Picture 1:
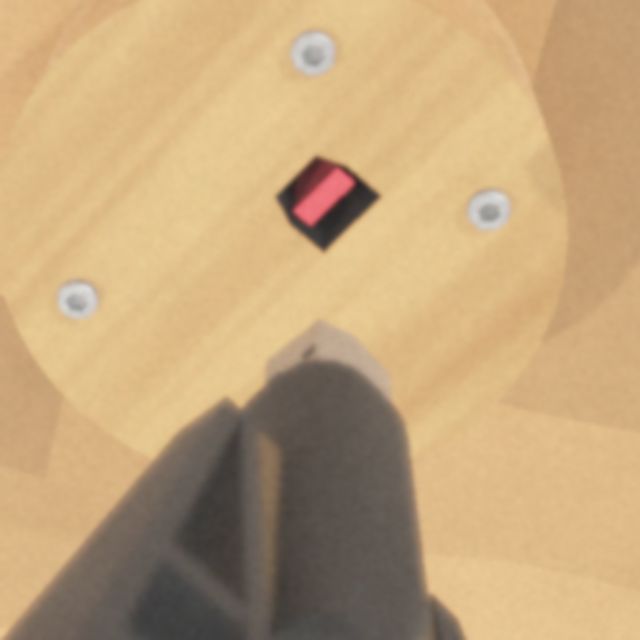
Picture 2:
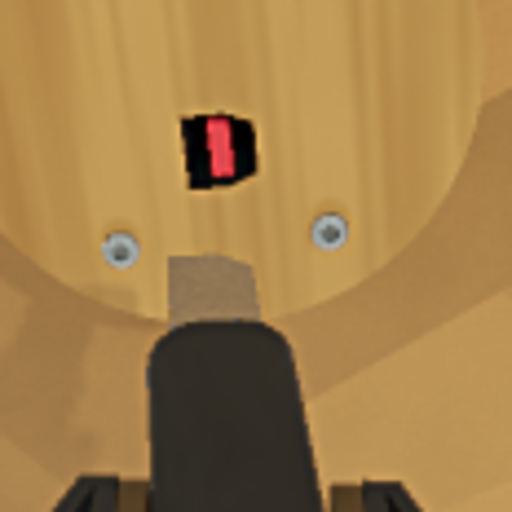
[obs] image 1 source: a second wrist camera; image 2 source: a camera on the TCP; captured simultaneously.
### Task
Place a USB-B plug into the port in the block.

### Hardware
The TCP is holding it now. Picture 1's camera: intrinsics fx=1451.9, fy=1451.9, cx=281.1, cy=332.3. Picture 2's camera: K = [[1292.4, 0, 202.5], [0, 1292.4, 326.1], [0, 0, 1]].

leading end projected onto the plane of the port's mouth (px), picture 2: (218, 150)
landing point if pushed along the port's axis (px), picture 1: (324, 201)
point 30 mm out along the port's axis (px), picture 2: (212, 276)
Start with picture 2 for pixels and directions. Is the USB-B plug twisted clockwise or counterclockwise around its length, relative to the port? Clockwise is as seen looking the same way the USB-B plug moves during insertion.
clockwise
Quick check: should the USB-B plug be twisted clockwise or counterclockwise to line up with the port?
counterclockwise
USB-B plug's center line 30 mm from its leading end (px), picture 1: (321, 564)
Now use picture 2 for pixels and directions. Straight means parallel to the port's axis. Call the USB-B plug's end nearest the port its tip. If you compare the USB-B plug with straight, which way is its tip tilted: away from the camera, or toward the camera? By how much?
Toward the camera, 5 degrees
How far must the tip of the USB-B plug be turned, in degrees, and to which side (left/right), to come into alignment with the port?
6 degrees, right
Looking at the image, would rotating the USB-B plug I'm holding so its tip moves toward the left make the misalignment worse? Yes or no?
Yes
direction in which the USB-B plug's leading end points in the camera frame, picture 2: [-0.06, -0.57, 0.82]
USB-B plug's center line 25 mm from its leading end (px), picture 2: (233, 482)
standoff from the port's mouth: 33.0 mm
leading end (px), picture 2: (210, 291)
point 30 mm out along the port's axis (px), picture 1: (321, 350)
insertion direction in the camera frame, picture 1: [0.03, -0.49, 0.87]
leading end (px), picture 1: (322, 370)
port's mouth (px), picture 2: (220, 151)
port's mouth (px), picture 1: (324, 200)
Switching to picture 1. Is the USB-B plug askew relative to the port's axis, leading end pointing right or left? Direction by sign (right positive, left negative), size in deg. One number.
0
